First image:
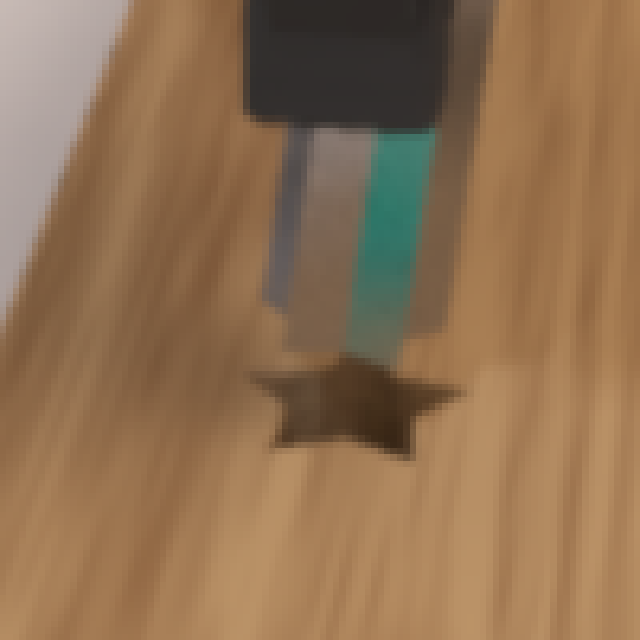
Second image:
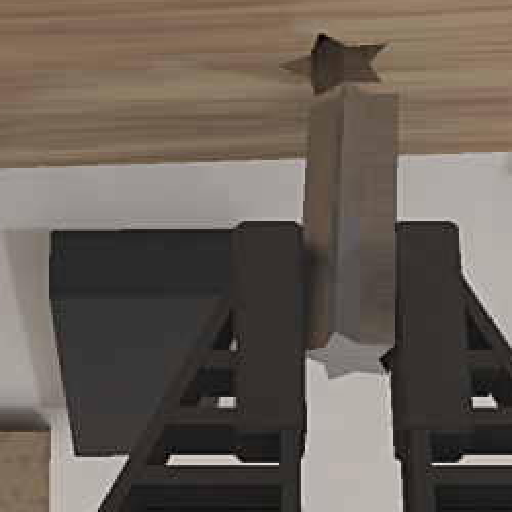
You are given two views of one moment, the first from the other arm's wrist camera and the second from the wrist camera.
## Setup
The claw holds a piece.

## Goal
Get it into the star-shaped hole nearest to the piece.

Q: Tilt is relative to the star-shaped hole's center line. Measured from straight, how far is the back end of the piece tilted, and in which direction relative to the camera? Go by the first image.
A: 6°, away from the camera
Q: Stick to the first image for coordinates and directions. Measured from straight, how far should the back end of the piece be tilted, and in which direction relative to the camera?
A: 6°, toward the camera
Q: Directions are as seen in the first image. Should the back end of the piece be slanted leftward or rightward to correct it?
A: It should be slanted leftward.
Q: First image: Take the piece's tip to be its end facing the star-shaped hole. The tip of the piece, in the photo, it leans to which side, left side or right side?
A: left
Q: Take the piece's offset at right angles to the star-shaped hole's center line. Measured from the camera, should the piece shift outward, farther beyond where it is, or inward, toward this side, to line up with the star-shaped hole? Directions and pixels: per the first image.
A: Outward
